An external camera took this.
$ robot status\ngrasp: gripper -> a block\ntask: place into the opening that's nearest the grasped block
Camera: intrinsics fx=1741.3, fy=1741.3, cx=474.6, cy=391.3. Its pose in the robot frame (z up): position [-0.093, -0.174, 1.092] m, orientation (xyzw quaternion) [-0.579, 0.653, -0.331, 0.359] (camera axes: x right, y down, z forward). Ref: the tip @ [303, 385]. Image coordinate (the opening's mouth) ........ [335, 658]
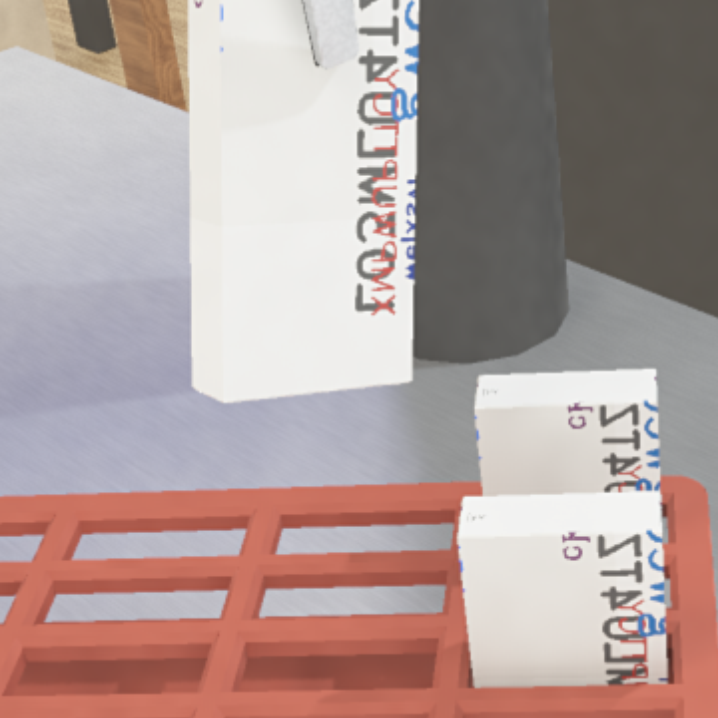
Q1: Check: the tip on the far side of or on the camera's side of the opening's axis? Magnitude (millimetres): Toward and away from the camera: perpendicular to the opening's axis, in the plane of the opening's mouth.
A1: 1.0 mm to the camera's side
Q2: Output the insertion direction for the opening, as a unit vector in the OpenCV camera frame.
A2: [0.09, 0.85, 0.52]
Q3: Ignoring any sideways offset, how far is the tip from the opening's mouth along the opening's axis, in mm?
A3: 74.5 mm
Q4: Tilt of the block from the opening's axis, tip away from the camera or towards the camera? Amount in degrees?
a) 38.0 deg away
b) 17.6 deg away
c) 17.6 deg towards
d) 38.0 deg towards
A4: c
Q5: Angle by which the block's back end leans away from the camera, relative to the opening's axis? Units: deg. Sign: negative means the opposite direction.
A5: 17.6
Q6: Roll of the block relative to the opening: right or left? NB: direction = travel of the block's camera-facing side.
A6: Right
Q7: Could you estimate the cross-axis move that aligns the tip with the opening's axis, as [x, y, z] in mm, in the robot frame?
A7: [0.7, 2.9, 0.0]
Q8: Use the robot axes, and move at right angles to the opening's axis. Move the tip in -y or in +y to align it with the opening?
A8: +y
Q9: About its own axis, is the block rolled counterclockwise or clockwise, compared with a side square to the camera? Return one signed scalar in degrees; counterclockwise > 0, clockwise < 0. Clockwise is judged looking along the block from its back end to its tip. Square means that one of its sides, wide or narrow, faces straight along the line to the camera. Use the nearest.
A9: 27.5
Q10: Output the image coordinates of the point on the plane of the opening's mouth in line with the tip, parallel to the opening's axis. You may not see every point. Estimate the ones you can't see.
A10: [347, 659]
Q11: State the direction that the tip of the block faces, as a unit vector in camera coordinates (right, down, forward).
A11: [-0.03, 0.97, 0.22]
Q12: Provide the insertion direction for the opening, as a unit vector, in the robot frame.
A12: [0.00, 0.00, -1.00]
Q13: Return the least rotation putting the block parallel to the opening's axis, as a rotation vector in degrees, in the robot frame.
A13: [-8, -18, 0]
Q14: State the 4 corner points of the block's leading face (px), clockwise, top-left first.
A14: [195, 389], [375, 369], [408, 382], [224, 403]
